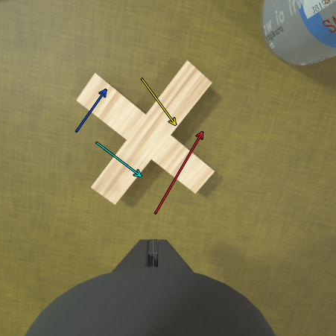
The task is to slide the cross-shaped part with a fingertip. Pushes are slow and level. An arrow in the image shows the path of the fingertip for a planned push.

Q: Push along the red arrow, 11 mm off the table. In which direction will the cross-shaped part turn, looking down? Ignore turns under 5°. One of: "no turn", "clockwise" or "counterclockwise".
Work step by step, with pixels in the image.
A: The push goes from [155, 213] to [202, 132].
In the image, it goes mostly up.
The center of mass is at [148, 136].
The push's line passes right of the center of mass.
Pushing up, right of the center of mass, turns it counterclockwise.
Answer: counterclockwise
